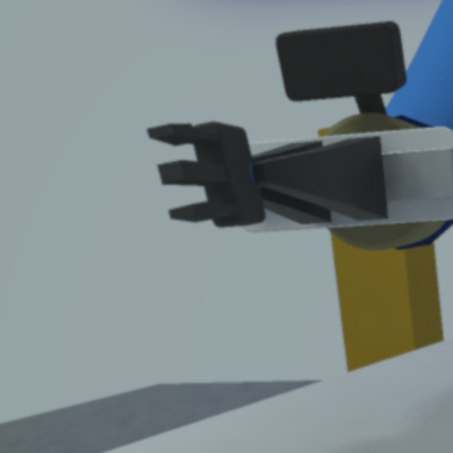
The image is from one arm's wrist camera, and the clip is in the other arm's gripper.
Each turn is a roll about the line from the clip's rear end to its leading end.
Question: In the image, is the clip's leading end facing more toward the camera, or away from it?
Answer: toward
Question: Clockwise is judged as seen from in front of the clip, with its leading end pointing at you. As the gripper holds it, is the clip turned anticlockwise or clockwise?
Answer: anticlockwise
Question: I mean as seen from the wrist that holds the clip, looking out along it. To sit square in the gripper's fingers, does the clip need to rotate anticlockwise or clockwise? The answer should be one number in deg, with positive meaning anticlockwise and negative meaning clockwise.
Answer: 6
